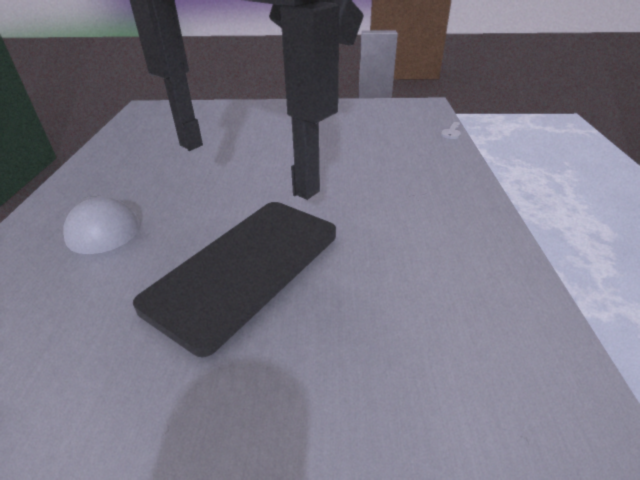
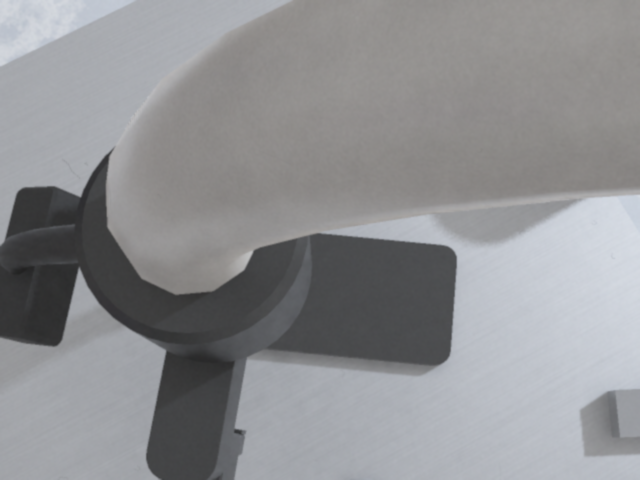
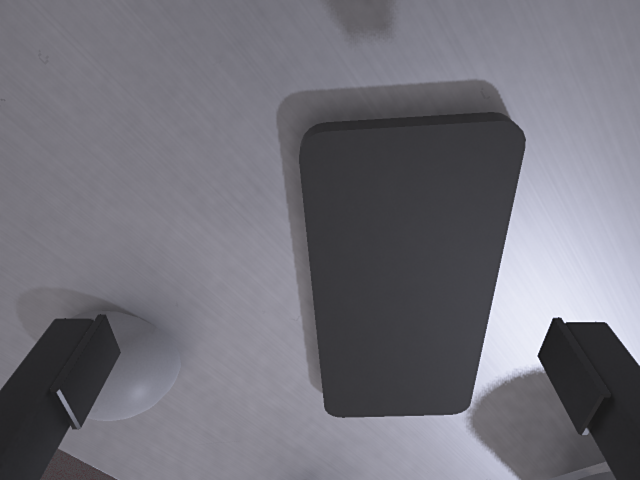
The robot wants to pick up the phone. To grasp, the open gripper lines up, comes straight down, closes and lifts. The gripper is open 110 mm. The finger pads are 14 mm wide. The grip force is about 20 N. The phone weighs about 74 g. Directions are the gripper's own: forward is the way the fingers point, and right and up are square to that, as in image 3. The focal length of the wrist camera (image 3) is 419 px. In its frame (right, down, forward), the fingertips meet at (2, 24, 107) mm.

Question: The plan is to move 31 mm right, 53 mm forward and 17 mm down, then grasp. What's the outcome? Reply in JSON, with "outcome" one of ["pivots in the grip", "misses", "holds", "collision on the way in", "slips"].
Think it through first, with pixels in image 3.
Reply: Open fingertips: (264, 263) and (553, 264)
Their height above the table: 6 mm
Way in: clear.
The fingers overlap it by 3 mm from their tips.
Width at the pads: 71 mm
Once gripped, the pads press on it head-on.
Weight: about 74 g
Center of mass: (400, 299), 19 mm horizontally from the middle of where it's gripped
The pads can hold that.
Answer: {"outcome": "holds"}

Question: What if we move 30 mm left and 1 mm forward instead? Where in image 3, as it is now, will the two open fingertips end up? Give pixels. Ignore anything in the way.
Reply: (2, 328) and (422, 331)

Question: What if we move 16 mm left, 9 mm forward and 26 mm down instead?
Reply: (100, 371) and (453, 374)
